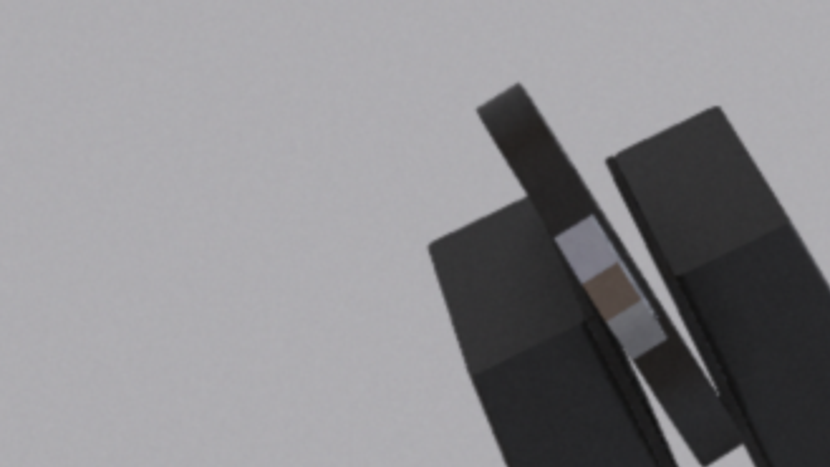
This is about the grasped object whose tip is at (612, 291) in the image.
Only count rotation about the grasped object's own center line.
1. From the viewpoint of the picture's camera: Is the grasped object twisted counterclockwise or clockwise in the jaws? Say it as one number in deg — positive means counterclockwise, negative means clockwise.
6
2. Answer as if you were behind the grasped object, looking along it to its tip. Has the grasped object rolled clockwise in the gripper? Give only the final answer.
Yes
